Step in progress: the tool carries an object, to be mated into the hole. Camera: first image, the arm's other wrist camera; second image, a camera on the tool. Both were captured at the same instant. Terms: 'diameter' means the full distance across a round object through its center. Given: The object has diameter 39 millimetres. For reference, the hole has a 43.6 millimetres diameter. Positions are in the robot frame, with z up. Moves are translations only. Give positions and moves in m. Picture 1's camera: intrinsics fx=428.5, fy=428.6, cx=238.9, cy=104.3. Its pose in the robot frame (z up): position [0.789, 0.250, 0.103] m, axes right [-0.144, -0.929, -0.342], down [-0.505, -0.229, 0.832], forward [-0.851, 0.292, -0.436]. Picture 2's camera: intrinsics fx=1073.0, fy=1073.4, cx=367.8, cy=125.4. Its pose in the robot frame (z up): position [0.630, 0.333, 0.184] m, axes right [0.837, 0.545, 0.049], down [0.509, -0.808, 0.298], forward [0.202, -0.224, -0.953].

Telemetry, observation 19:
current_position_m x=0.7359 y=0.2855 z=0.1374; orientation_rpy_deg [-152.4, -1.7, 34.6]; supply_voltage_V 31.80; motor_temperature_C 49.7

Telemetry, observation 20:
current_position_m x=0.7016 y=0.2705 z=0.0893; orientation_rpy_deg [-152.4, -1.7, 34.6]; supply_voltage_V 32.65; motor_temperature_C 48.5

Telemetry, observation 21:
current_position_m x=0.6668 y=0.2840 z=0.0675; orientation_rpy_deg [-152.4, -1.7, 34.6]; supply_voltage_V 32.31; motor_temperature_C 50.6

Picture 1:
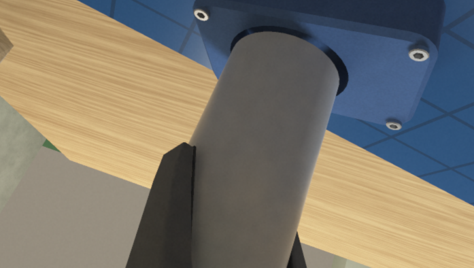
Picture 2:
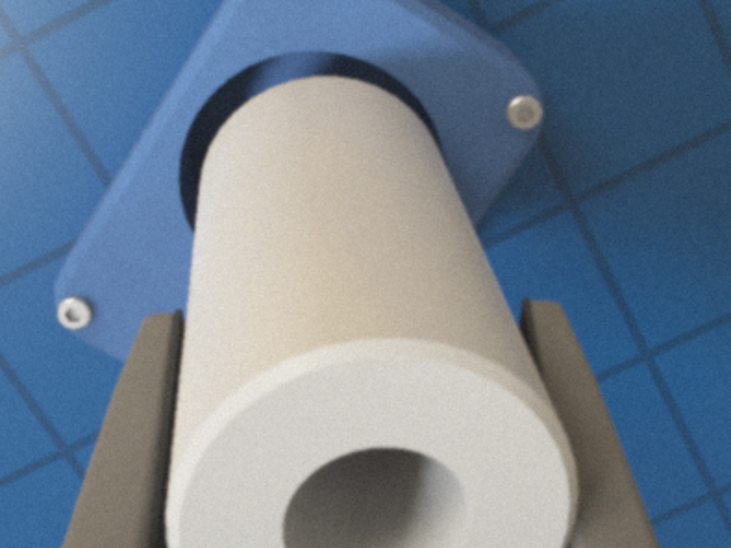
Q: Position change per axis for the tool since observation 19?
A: x=-0.0691 y=-0.0015 z=-0.0699
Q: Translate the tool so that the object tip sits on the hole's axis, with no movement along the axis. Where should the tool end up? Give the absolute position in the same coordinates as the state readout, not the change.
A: x=0.6651 y=0.2838 z=0.0675
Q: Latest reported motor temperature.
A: 50.6 C
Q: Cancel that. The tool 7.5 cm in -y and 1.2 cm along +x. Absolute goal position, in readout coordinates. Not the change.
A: x=0.6788 y=0.2090 z=0.0675
